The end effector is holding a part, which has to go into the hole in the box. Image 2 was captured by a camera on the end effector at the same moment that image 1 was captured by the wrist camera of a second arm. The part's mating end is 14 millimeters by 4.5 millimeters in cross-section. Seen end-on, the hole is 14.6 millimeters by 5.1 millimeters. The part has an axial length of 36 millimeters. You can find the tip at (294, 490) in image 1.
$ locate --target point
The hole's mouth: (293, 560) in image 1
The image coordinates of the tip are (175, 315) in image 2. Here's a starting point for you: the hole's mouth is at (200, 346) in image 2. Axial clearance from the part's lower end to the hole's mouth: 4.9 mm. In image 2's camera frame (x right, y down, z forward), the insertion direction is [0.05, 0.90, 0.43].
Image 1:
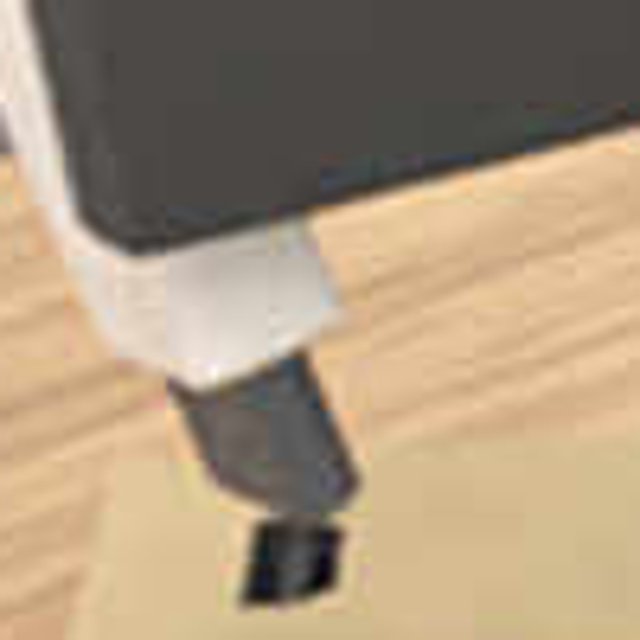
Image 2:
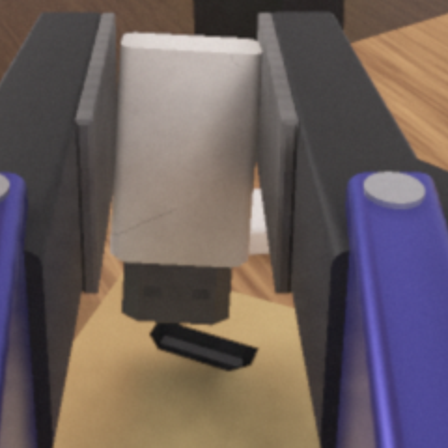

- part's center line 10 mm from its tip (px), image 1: (219, 317)
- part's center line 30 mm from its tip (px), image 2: (188, 91)
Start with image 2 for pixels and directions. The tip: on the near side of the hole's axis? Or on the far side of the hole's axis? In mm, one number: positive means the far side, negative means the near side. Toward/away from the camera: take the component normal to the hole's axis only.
+0.8
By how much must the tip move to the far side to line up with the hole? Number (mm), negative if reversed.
-0.8
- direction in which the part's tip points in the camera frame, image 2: [-0.06, 0.98, 0.16]
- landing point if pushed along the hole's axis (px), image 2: (177, 343)
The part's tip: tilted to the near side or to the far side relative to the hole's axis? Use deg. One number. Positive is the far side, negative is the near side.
-16
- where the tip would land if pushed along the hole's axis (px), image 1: (303, 578)
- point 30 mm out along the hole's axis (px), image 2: (190, 157)
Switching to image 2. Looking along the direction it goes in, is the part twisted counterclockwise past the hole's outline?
Yes.
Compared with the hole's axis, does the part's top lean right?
yes
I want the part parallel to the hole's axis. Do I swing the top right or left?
left
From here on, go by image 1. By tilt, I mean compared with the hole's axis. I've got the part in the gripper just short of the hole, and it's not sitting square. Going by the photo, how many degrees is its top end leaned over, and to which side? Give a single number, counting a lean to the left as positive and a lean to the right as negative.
17°
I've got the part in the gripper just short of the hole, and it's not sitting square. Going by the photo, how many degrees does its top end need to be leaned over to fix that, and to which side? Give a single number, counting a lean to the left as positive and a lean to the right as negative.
-17°
